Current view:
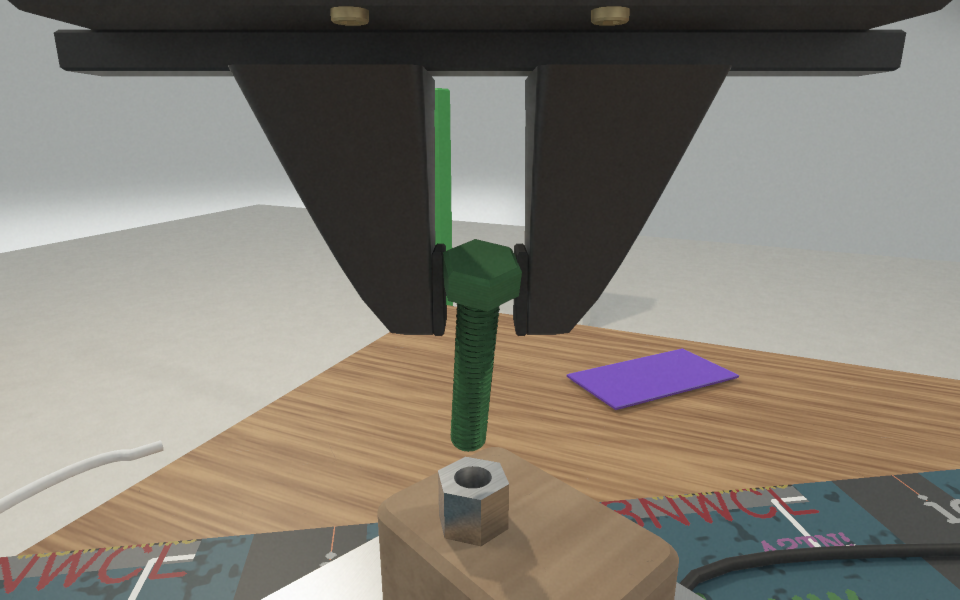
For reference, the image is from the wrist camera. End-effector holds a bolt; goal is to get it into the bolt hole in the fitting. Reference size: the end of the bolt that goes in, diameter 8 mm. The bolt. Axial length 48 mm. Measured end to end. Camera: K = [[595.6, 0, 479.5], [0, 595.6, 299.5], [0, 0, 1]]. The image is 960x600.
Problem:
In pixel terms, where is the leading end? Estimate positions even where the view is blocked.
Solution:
[468, 438]
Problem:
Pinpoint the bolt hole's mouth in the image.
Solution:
[472, 477]
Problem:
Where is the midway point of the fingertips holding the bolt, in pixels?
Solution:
[480, 328]
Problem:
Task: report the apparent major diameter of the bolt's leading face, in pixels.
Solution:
35 px
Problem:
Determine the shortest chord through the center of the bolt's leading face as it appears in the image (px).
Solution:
28 px
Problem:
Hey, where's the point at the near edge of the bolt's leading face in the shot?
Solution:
[467, 452]
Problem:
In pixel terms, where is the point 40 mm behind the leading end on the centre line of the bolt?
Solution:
[479, 293]
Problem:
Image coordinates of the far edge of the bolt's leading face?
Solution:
[468, 424]
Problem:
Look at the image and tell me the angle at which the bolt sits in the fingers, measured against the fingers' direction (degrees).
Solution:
23 degrees
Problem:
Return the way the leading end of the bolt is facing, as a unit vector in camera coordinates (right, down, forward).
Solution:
[-0.06, 0.79, 0.61]
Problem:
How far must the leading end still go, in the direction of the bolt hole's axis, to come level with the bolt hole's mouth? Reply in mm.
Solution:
9.2 mm
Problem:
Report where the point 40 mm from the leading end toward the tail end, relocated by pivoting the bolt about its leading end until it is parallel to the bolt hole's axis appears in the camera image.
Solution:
[466, 261]
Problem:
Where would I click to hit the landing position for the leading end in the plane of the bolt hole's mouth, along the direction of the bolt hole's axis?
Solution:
[468, 474]
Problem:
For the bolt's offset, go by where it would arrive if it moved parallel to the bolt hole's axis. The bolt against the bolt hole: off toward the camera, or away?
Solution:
away
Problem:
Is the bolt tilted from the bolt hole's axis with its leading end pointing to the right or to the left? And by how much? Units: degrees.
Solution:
left, 3 degrees
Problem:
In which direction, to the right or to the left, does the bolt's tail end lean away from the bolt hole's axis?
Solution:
right
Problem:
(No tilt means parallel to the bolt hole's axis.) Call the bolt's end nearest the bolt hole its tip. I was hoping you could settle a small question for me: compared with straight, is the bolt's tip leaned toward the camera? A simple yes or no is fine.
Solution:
No
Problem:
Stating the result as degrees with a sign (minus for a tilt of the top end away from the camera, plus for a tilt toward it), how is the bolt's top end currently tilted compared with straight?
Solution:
+20°
